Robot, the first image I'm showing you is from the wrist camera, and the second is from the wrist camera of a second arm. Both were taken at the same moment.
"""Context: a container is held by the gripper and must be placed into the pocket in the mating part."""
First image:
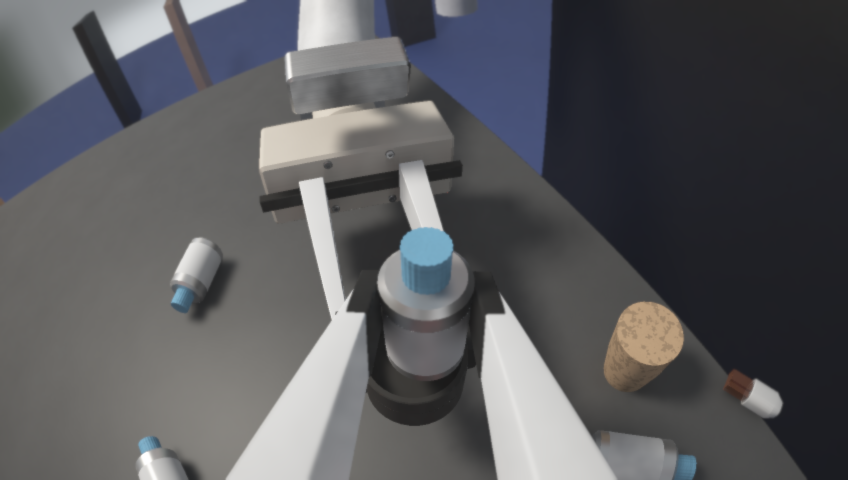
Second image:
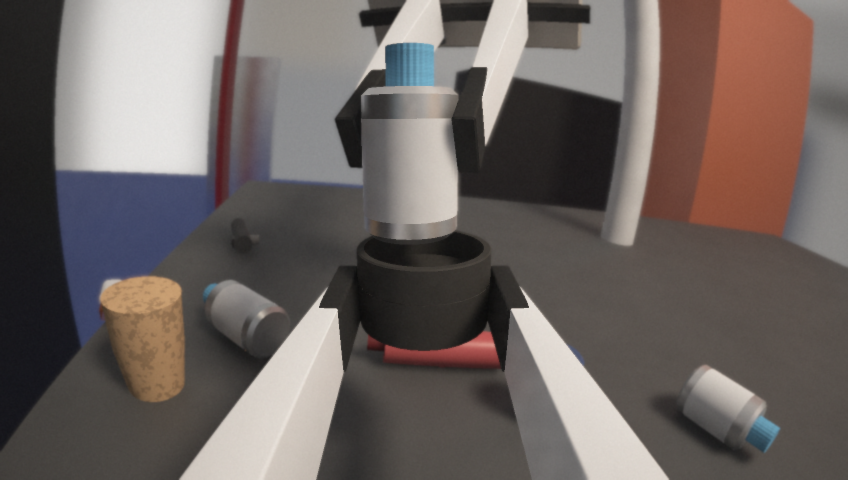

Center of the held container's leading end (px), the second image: (410, 232)
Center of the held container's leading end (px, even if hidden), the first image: (425, 348)
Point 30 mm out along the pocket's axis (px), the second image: (424, 143)
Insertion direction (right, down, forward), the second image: [0.00, 0.95, 0.30]
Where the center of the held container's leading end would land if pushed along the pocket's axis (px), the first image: (425, 353)
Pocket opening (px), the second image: (424, 245)

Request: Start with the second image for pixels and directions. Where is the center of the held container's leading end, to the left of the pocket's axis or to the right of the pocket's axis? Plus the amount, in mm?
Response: Left, 3.9 mm
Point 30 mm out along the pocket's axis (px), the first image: (412, 306)
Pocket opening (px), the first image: (413, 353)
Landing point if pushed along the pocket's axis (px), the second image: (410, 244)
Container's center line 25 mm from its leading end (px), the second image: (410, 147)

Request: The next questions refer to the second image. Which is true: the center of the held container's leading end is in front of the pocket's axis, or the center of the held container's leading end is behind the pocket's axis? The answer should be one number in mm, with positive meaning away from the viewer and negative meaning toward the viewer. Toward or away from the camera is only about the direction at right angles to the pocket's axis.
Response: 1.4

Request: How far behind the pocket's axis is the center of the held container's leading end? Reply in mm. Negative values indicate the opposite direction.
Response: 1.4
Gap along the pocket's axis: 3.6 mm
